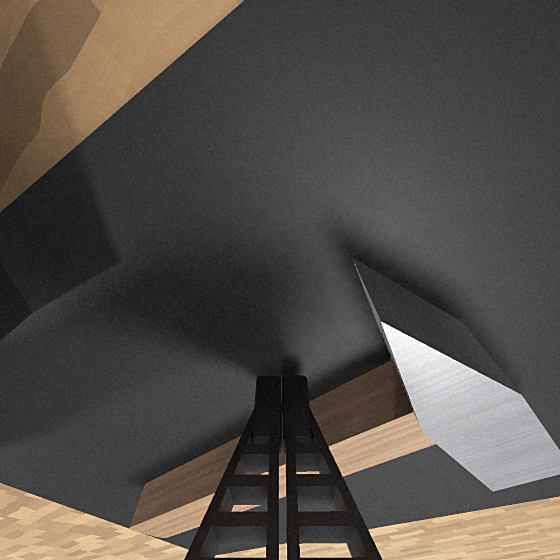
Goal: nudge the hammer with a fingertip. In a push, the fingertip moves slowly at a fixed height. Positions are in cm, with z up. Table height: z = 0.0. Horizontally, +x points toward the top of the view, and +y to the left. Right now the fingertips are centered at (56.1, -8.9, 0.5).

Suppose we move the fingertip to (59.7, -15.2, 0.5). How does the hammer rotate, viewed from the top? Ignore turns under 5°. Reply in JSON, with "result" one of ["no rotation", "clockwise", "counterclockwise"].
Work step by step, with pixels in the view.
The push goes from (281, 384) to (473, 315).
In the view, it goes mostly right.
The center of mass is at (436, 406). Projected to the push's height, it's at (426, 385).
The push's line passes above the center of mass.
Pushing right, above the center of mass, turns it clockwise.
Answer: {"result": "clockwise"}
